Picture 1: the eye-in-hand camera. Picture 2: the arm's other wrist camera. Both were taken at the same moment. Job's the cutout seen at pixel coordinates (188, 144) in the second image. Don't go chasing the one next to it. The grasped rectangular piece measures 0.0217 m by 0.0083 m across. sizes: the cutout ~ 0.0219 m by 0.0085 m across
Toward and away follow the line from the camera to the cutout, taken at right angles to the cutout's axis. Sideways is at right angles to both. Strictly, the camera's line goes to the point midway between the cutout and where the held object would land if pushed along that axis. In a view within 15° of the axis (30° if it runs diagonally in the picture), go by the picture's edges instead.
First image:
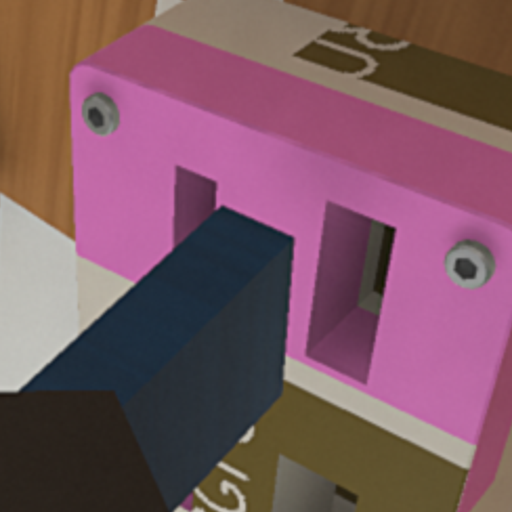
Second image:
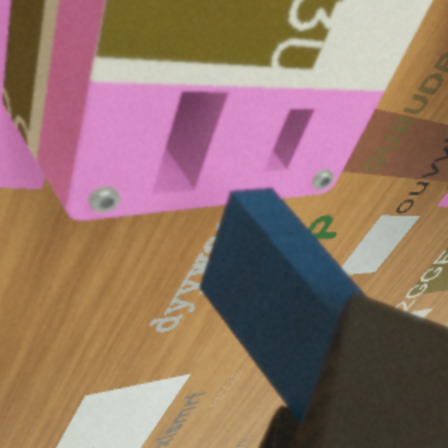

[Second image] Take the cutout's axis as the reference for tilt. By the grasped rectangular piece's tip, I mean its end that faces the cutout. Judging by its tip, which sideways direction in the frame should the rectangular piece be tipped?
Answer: Right
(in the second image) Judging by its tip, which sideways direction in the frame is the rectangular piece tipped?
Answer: Left
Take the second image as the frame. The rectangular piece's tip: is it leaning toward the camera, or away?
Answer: away
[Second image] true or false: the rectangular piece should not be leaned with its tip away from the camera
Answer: true
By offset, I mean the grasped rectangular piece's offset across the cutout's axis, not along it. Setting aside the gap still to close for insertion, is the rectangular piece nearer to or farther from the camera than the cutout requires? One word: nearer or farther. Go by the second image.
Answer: farther
